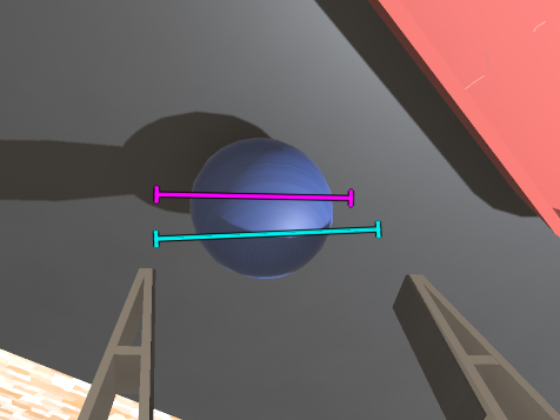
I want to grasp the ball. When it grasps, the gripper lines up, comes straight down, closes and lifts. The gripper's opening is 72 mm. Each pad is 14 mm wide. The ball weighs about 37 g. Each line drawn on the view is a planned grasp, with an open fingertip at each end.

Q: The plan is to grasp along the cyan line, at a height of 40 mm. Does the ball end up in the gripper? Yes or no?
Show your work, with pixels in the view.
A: Open fingertips: [156, 238] and [378, 229]
Way in: clear.
The fingers overlap it by 9 mm from their tips.
Width at the pads: 49 mm
Once gripped, the pads press on it head-on.
Weight: about 37 g
Center of mass: [259, 206], 2 mm horizontally from the middle of where it's gripped
The pads can hold that.
Answer: Yes
